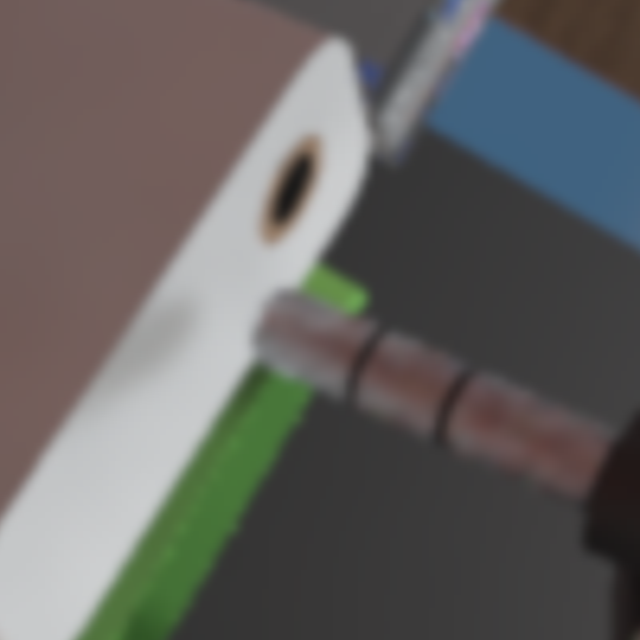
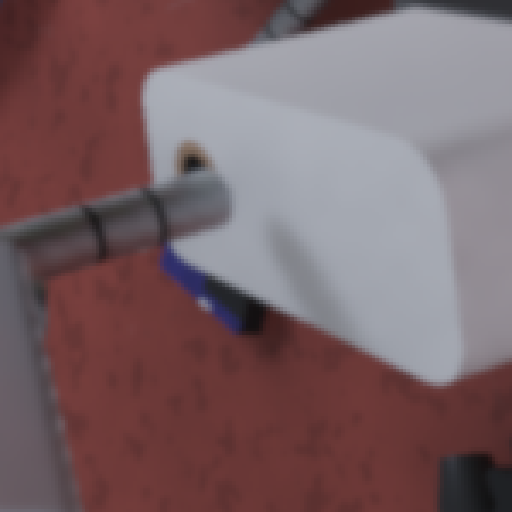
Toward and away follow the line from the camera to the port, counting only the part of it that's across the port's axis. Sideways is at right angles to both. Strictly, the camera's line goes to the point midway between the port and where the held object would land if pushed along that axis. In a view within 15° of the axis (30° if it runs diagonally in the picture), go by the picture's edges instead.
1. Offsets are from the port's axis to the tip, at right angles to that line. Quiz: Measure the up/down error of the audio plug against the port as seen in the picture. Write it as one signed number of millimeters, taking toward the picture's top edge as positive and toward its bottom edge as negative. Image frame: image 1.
-10 mm

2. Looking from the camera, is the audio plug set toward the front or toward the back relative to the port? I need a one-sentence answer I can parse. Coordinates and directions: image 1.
It is set toward the front.

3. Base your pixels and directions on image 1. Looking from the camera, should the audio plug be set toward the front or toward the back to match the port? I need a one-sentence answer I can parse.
It should be set toward the back.

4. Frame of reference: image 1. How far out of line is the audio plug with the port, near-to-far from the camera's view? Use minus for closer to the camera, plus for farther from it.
-2 mm
